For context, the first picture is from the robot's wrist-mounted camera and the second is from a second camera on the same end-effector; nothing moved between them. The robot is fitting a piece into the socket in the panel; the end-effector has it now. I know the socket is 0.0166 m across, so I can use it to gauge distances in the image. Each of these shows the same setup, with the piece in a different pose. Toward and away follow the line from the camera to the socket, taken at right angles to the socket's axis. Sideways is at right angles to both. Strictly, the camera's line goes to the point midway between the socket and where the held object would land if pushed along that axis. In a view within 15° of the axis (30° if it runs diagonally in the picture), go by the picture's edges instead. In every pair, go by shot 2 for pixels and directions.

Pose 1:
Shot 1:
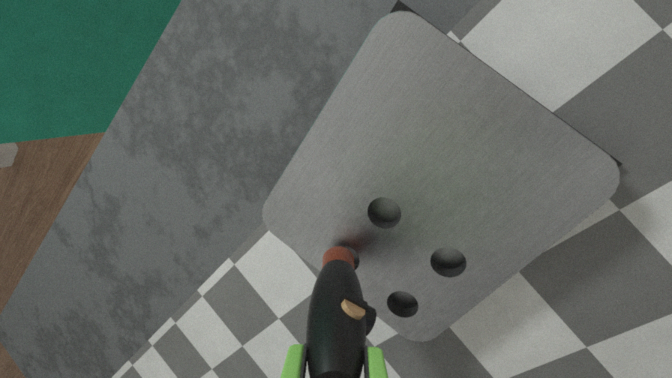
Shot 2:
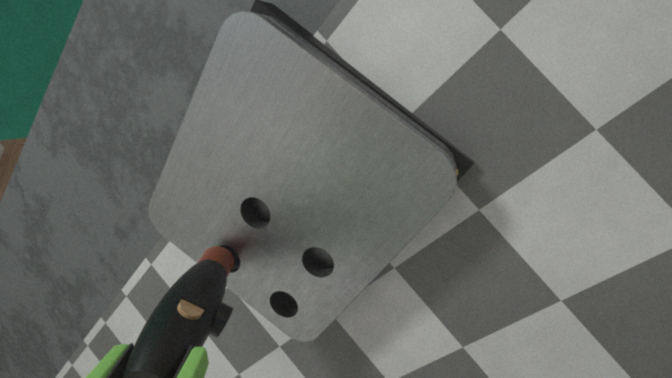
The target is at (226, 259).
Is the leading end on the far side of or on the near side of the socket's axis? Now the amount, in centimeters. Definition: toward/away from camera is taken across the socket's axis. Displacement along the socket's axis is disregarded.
0.1 cm to the far side
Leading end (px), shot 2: (218, 258)

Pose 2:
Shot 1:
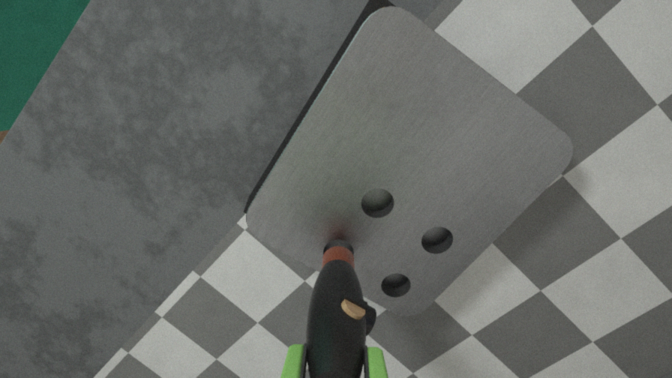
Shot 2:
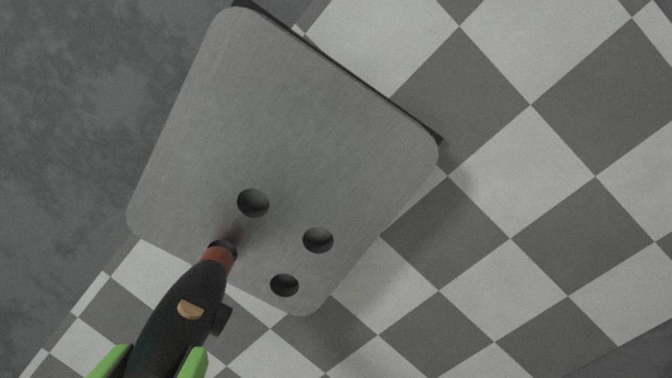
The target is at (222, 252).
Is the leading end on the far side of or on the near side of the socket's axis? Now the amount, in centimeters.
0.0 cm
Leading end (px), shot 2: (218, 258)

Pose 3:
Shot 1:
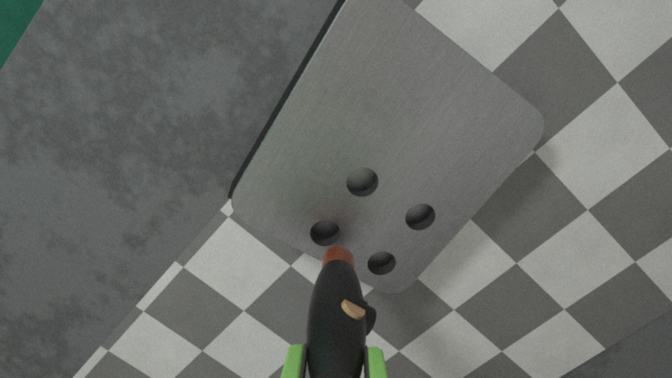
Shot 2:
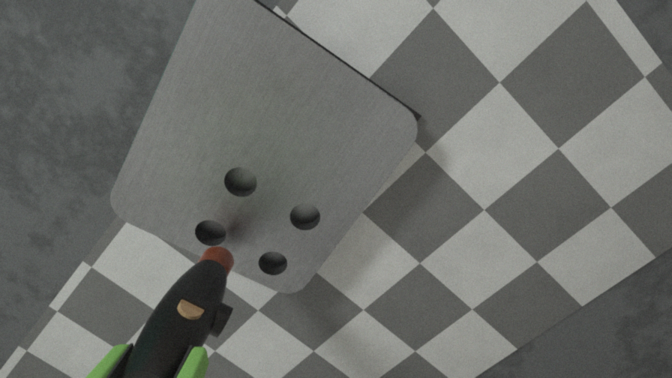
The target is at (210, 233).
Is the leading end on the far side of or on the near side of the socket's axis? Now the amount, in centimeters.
0.4 cm to the far side
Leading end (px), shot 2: (218, 258)

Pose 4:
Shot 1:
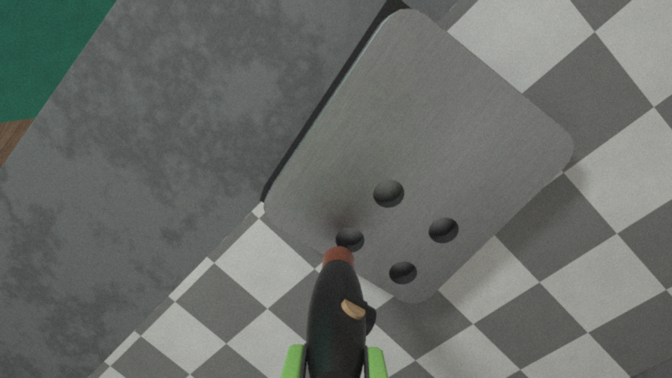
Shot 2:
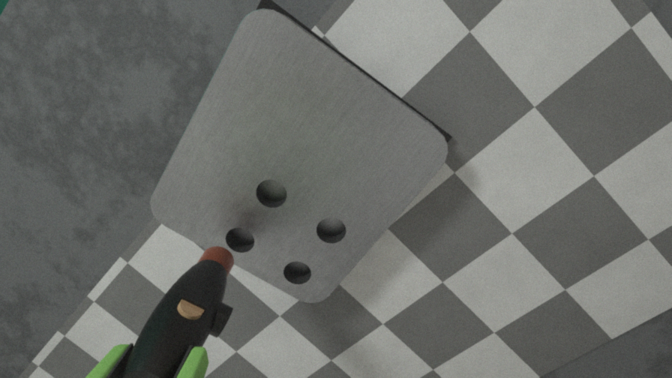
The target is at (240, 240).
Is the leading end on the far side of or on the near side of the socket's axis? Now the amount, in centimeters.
0.4 cm to the far side
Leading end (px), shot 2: (218, 258)

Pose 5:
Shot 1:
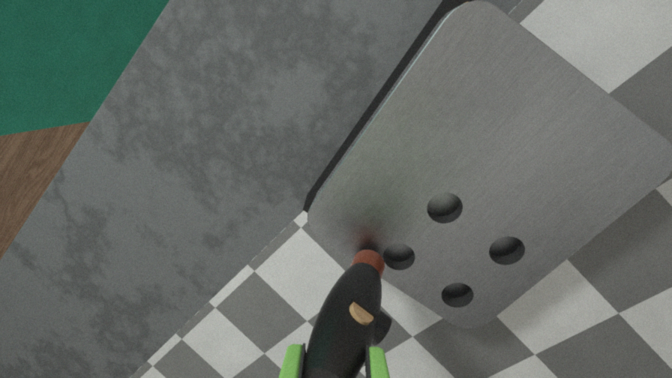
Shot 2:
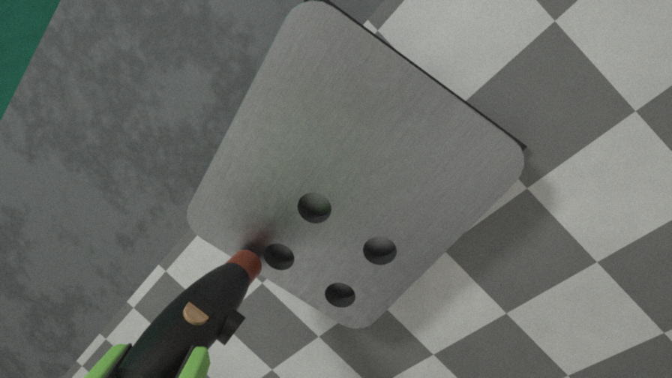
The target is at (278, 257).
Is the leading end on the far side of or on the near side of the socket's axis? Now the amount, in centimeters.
0.9 cm to the far side
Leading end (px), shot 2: (248, 262)

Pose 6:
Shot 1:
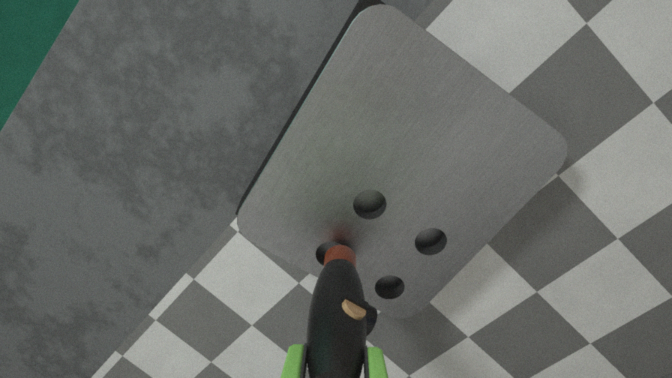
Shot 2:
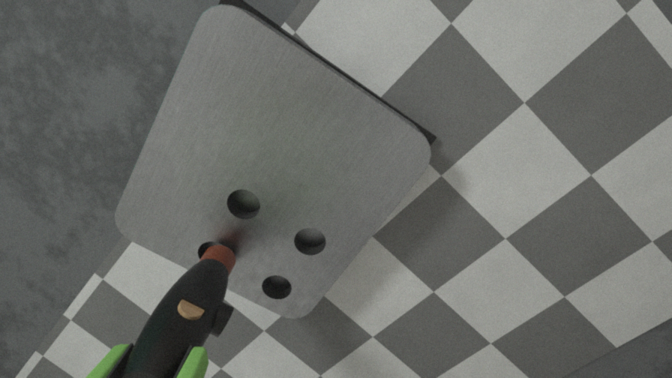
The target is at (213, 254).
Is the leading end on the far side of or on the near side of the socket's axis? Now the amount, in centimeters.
0.3 cm to the near side
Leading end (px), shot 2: (220, 257)
